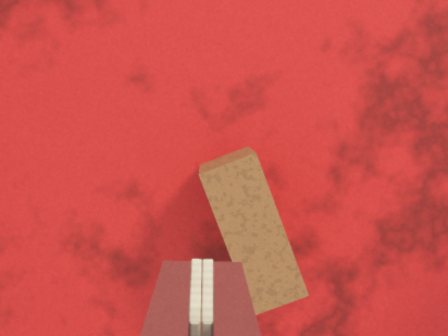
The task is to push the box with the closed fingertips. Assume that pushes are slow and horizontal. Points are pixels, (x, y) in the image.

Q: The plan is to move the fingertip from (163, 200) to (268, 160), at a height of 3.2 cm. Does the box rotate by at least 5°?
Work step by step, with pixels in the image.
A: In the image, it goes mostly right.
The center of mass is at (250, 225).
The push's line passes above the center of mass.
Pushing right, above the center of mass, turns it clockwise.
Answer: Yes
